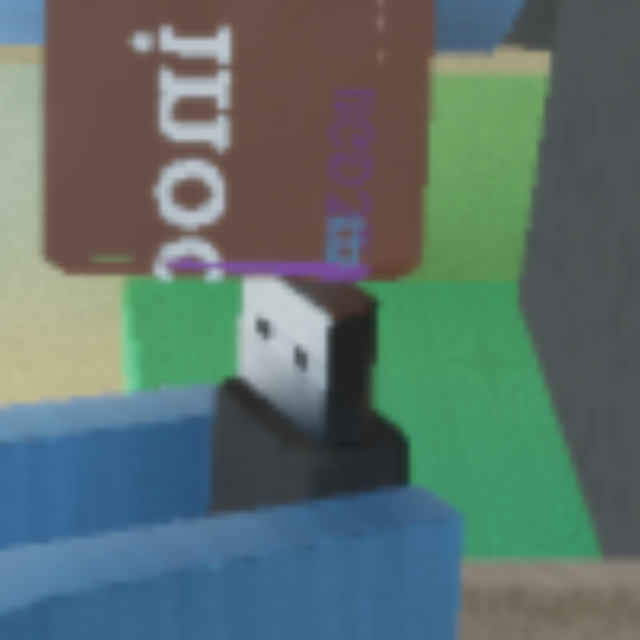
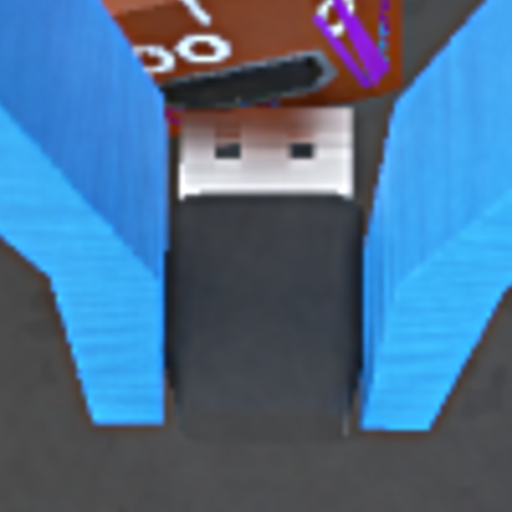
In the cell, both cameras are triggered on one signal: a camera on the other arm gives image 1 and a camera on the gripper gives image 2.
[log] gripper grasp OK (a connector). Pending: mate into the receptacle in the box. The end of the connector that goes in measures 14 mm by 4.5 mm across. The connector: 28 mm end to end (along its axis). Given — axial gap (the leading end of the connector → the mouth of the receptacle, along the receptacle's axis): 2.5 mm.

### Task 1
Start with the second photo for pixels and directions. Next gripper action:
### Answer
Turn the connector 20 deg counterclockwise, as seen from its back end. Move the connector 0.19 cm left and 0.12 cm closer to the camera. Then push it straight in.
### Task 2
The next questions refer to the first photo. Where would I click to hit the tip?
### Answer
[316, 278]
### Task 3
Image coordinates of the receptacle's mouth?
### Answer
[288, 235]
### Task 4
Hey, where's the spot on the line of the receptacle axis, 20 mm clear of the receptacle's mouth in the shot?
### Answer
[277, 520]
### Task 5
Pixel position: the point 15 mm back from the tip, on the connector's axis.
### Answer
[306, 493]
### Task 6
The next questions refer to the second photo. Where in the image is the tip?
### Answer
[266, 118]
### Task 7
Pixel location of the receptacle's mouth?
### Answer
[244, 84]
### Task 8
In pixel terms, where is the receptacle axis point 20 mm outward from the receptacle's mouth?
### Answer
[241, 303]
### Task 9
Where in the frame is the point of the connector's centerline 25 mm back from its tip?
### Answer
[262, 395]
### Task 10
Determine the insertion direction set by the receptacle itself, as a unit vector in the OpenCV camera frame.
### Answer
[0.02, -0.95, 0.32]
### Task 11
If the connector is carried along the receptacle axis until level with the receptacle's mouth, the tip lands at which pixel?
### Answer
[266, 92]
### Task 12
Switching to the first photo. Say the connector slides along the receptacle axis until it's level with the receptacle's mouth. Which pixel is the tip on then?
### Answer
[318, 241]
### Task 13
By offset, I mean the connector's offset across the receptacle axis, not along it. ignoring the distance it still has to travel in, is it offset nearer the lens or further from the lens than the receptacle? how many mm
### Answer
nearer the lens, 1.2 mm
